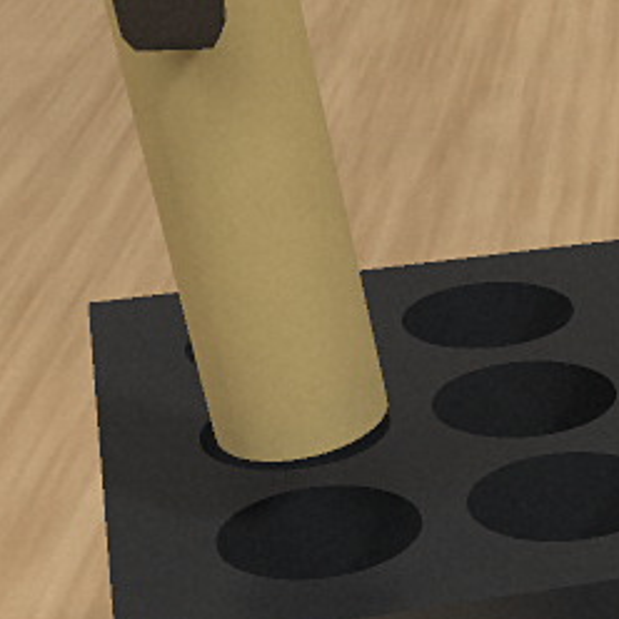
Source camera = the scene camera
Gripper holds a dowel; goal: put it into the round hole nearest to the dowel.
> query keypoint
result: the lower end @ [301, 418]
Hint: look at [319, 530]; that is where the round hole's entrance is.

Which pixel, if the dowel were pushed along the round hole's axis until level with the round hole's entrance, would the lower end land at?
[312, 511]
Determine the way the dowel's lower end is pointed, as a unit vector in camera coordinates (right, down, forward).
[0.10, 0.87, 0.48]
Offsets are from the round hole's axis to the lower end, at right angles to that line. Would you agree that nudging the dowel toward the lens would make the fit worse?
No
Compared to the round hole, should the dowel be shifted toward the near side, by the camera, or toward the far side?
Toward the near side, 3.4 mm.
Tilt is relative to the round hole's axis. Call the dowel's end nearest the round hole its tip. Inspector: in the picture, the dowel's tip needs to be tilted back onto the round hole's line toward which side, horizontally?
Left
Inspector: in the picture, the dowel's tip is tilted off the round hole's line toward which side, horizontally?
Right
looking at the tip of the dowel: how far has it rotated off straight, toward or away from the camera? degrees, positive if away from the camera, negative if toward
+2°
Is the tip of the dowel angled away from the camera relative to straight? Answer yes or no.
yes
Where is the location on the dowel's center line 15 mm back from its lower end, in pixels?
[260, 241]
